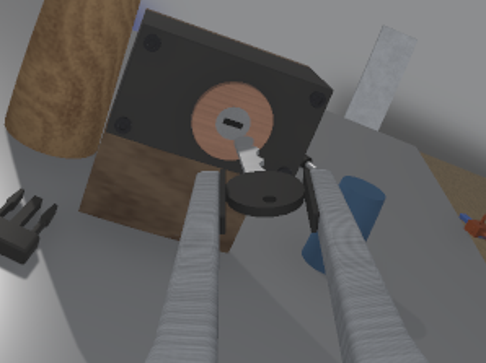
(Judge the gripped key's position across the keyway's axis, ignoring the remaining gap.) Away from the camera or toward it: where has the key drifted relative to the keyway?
Away from it

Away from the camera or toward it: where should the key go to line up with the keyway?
Toward it

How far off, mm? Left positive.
-1.5 mm

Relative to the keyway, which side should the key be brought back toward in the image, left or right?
Left

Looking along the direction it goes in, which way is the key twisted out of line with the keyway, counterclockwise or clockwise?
It's twisted 22.1° counterclockwise out of line.
